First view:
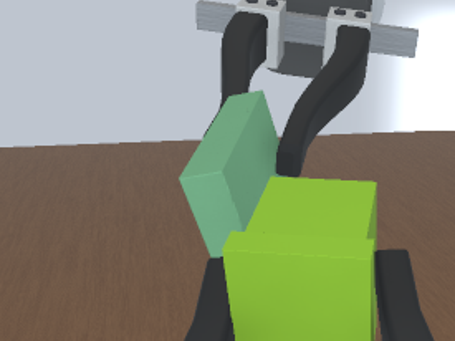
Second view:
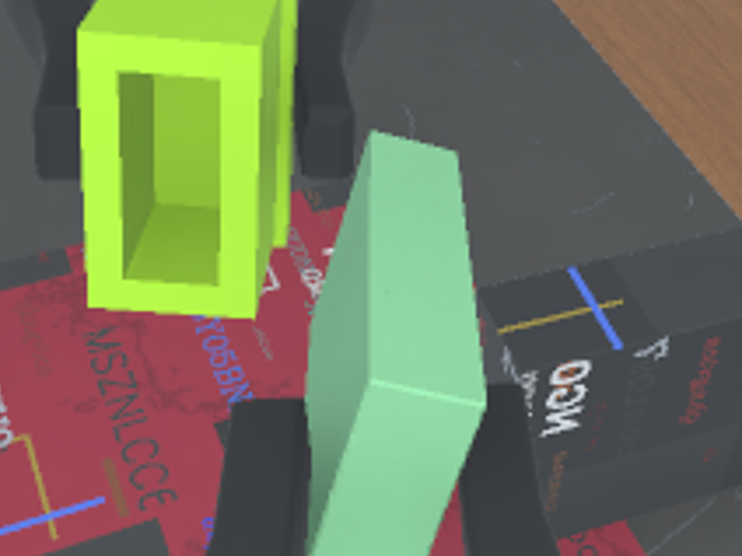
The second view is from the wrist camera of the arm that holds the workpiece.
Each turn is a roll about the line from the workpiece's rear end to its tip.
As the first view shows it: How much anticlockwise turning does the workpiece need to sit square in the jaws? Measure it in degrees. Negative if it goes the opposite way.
-19
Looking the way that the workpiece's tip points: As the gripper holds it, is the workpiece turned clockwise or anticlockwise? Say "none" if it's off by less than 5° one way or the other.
Clockwise
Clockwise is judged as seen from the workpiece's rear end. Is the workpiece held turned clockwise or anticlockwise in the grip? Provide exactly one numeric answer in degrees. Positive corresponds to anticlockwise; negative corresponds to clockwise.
-19
